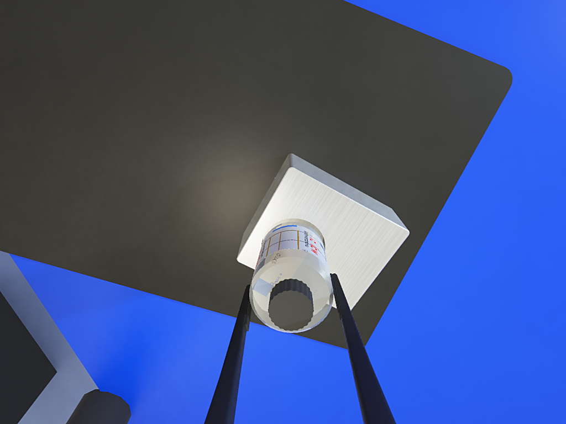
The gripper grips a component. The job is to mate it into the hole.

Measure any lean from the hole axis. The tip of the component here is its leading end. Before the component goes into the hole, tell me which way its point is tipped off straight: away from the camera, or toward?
Away
